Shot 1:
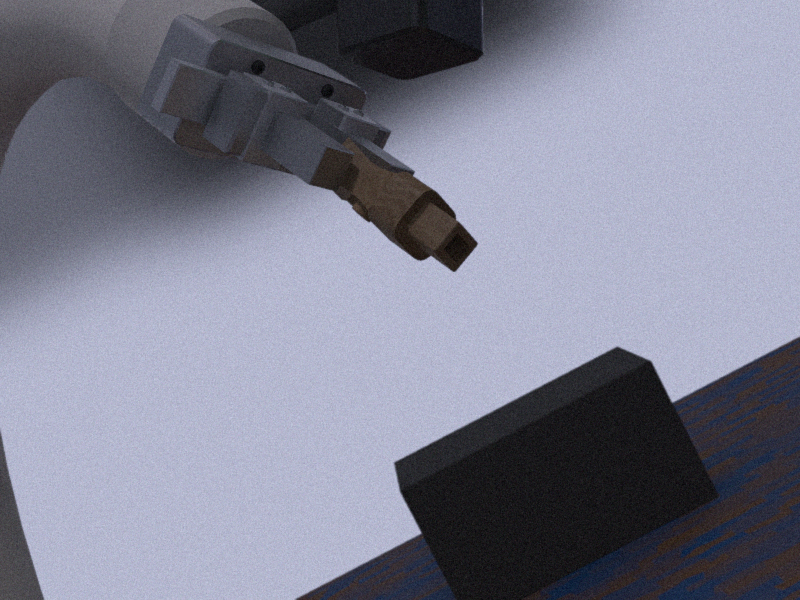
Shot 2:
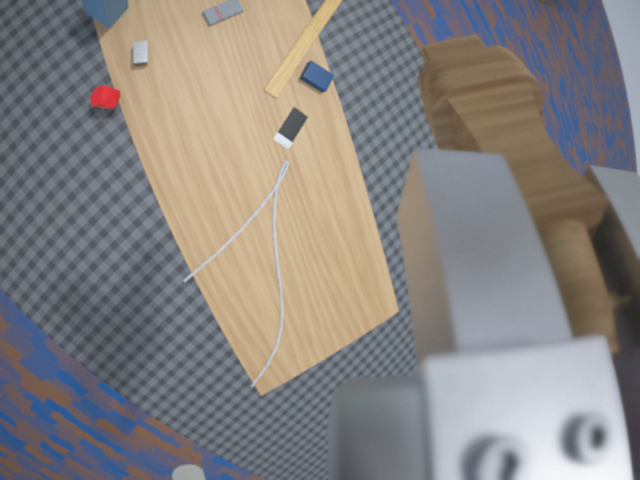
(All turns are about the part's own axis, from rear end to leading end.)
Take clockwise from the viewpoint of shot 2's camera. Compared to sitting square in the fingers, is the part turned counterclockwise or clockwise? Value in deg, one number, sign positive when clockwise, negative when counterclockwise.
-21

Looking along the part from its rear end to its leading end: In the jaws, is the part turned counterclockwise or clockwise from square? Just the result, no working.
Counterclockwise

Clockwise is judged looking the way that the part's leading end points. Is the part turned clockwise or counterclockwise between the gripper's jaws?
Counterclockwise

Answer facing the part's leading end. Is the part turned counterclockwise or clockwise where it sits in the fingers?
Clockwise

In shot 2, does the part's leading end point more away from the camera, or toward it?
Away

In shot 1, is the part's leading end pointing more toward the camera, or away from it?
Toward
